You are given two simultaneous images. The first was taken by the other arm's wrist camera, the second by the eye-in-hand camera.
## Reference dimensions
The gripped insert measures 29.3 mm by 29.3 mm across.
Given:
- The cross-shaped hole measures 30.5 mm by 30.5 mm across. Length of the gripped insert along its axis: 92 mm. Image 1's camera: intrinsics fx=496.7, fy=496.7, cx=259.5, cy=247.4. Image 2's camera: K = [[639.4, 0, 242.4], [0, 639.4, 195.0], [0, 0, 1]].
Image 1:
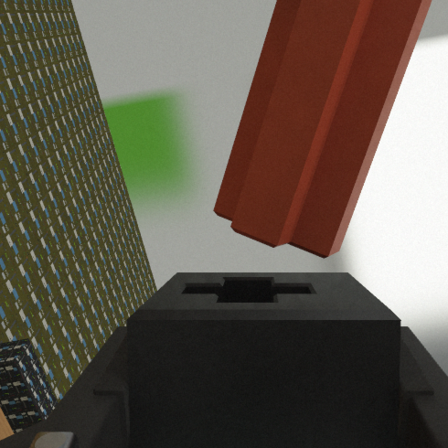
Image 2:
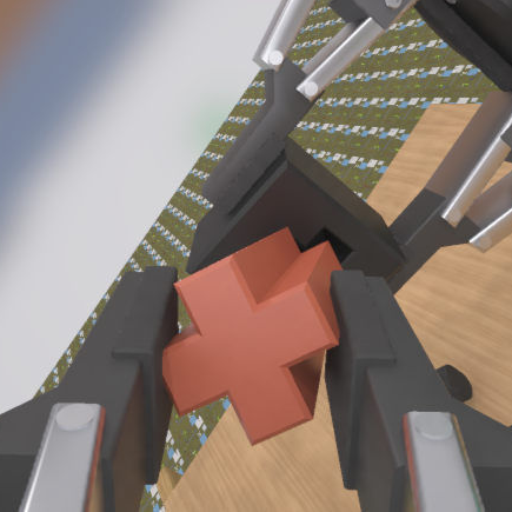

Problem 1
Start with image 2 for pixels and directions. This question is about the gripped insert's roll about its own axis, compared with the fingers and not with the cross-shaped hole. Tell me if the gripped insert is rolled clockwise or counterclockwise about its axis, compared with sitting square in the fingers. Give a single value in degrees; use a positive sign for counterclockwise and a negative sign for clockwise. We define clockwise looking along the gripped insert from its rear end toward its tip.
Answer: 28
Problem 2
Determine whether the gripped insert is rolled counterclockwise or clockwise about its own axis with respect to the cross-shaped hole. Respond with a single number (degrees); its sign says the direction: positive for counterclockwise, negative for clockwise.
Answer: -21
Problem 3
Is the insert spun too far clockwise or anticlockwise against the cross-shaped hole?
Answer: clockwise
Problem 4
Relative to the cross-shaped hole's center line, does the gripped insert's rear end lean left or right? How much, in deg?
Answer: left, 6°
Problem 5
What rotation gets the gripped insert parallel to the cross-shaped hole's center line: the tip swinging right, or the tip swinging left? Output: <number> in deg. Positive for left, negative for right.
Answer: 6
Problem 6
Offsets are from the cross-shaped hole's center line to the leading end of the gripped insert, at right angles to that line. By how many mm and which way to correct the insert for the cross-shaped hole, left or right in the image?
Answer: 5 mm right
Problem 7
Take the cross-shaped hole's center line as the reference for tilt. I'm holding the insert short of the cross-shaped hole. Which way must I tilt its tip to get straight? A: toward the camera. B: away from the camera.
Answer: A
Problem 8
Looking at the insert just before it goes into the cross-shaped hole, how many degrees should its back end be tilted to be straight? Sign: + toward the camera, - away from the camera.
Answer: -19°
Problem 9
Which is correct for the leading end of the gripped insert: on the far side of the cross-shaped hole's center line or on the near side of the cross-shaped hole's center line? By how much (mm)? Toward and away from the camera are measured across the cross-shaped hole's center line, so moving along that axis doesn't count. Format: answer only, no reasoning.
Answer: near side, 5 mm
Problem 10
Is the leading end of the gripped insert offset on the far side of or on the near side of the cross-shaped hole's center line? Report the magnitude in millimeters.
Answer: near side, 5 mm
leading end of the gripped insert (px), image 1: [275, 234]
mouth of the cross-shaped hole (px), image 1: [246, 288]
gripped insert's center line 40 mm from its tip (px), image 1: [332, 64]
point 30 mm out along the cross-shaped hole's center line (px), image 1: [246, 160]
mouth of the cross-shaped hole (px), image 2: [306, 273]
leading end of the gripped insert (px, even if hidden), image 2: [293, 277]
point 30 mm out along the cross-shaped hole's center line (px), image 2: [315, 318]
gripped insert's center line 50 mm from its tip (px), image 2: [272, 306]
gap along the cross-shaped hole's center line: 13 mm
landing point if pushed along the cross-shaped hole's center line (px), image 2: [290, 261]
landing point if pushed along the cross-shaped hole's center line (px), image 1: [275, 287]
